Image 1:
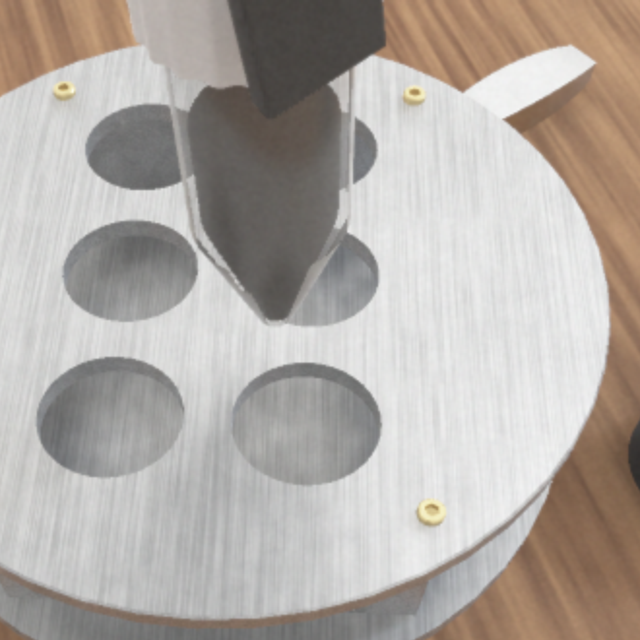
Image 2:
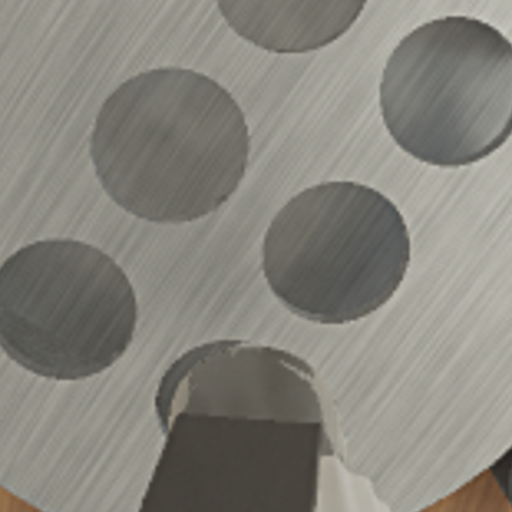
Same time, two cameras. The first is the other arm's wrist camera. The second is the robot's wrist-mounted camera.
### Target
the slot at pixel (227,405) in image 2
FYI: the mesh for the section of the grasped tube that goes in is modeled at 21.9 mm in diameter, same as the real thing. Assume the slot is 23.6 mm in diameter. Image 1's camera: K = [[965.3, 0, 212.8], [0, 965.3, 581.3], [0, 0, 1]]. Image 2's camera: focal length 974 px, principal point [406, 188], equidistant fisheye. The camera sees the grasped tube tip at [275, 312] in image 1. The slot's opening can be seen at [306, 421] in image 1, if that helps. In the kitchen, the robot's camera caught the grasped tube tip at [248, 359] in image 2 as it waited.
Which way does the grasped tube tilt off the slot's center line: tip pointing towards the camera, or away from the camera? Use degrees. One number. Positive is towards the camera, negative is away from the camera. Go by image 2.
-2

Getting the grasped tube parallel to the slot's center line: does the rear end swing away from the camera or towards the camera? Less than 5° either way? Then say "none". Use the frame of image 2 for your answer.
none

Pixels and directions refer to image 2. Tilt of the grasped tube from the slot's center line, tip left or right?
right

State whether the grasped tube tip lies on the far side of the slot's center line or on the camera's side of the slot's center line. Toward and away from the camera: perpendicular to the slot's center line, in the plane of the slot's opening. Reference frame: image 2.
camera's side

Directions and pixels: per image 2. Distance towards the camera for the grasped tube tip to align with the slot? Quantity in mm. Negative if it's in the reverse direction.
-12.7

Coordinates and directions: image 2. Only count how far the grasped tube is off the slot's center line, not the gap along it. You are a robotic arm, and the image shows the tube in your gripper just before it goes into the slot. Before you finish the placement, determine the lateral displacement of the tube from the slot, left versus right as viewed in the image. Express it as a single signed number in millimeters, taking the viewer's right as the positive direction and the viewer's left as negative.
+4.6 mm

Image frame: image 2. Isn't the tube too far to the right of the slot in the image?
Yes
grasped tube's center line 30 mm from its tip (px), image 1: [265, 150]
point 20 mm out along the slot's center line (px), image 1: [313, 335]
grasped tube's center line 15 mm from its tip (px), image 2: [252, 406]
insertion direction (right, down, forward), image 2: [-0.25, -0.27, 0.93]
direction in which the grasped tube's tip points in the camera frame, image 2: [-0.18, -0.25, 0.95]
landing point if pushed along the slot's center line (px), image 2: [241, 330]
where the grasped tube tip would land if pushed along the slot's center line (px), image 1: [274, 358]
